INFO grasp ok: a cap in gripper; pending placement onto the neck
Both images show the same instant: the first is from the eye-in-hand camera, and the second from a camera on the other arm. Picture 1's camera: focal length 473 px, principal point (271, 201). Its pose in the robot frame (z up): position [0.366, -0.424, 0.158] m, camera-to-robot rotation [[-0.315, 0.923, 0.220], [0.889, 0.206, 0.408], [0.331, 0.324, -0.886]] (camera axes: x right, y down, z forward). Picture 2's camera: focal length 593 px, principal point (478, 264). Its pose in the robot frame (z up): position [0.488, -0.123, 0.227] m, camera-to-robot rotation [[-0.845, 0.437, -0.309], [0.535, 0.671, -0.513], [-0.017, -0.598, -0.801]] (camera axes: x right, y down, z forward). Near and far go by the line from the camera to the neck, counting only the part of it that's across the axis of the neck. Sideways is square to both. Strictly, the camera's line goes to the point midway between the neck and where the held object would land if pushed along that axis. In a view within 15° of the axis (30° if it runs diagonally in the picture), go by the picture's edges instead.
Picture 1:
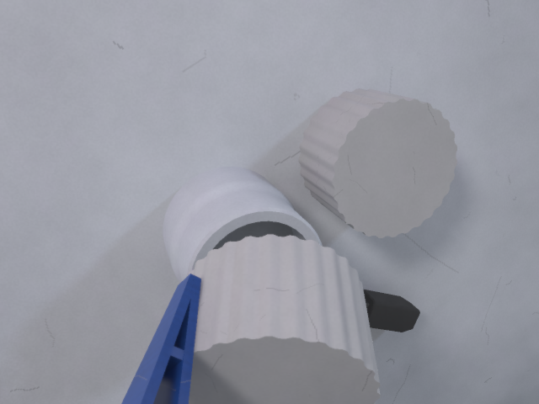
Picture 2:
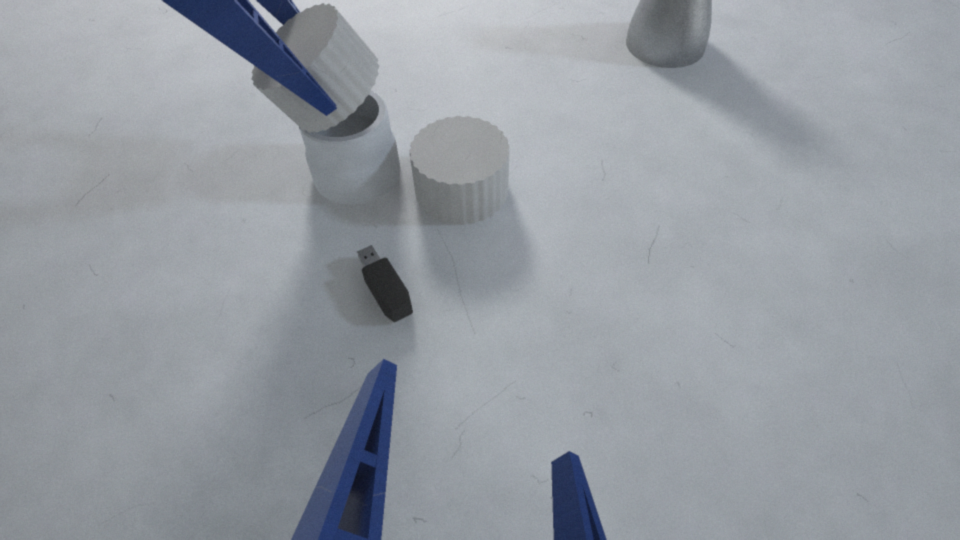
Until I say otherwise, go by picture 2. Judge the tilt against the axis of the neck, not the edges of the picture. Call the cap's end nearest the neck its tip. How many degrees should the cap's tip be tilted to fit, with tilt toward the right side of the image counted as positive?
-28°

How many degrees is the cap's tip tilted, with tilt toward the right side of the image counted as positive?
28°

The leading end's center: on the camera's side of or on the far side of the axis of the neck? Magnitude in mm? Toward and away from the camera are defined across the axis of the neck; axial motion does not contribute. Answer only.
Far side, 0.2 mm
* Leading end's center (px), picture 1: (273, 297)
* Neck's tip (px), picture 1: (259, 276)
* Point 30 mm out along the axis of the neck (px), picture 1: (296, 332)
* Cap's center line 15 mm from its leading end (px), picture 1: (273, 344)
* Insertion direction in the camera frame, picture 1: [-0.33, -0.32, 0.89]
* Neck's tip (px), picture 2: (342, 112)
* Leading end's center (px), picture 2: (336, 90)
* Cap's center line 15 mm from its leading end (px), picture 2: (315, 68)
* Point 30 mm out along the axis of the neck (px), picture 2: (329, 60)
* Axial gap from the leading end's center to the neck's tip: 13.0 mm
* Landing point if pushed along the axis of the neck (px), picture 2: (342, 112)
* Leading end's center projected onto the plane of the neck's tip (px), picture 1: (259, 276)

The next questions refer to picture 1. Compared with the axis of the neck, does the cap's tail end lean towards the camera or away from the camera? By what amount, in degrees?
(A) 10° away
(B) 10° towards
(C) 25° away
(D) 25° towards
A

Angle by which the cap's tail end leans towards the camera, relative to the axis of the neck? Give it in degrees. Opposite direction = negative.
-10
